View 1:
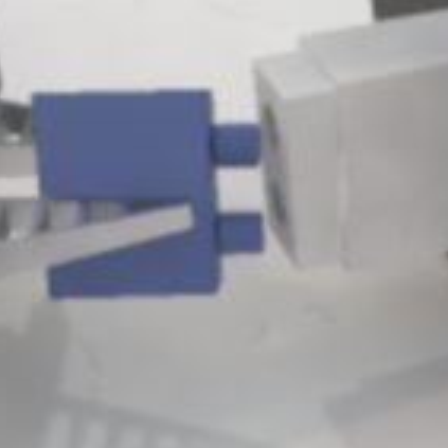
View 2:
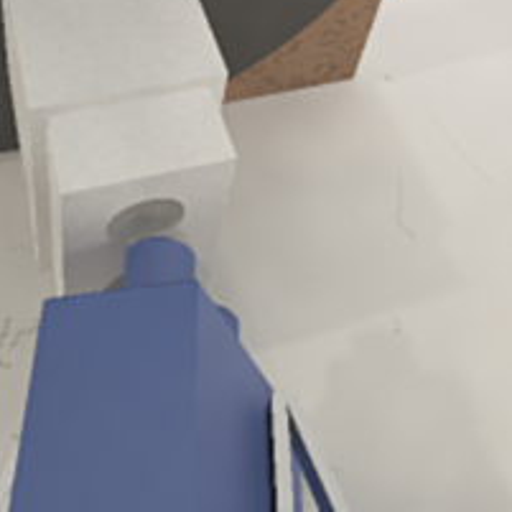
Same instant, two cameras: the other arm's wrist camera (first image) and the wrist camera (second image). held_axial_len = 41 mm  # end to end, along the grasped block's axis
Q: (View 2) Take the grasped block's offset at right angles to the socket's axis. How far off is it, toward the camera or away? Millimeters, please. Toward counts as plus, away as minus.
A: -3 mm
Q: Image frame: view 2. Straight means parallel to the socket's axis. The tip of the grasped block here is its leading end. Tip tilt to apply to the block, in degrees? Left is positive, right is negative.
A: +17.6°
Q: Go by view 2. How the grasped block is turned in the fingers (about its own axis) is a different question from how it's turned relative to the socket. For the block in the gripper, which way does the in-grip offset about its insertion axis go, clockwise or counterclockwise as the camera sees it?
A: counterclockwise
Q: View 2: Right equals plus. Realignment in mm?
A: -4 mm
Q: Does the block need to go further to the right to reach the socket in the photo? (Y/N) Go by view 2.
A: N
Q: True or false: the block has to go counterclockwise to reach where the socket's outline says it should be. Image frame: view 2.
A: False.
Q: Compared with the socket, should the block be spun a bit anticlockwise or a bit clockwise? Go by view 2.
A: clockwise
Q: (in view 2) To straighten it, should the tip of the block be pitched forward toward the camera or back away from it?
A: The tip should be pitched forward toward the camera.
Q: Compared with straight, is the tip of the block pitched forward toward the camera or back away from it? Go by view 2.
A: The tip is pitched back away from the camera.
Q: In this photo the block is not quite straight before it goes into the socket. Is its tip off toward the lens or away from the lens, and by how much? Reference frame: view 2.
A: Away from the lens, 5.0°
